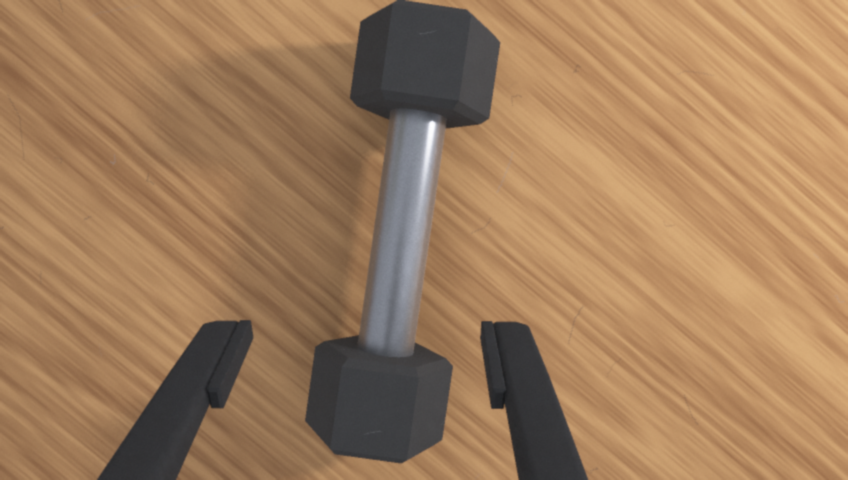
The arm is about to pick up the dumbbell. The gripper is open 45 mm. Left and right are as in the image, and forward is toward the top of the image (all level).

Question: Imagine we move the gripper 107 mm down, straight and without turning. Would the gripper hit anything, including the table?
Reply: No

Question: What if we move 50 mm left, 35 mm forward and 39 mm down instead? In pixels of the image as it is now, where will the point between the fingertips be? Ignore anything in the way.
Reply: [188, 167]

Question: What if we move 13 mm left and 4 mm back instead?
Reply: [298, 350]

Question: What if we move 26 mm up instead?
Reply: [351, 360]

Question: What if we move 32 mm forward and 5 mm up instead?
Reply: [363, 161]

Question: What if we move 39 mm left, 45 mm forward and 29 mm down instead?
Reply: [217, 126]

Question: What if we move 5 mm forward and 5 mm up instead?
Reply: [364, 305]

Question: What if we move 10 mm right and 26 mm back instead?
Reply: [418, 456]

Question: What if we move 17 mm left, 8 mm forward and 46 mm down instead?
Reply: [321, 270]
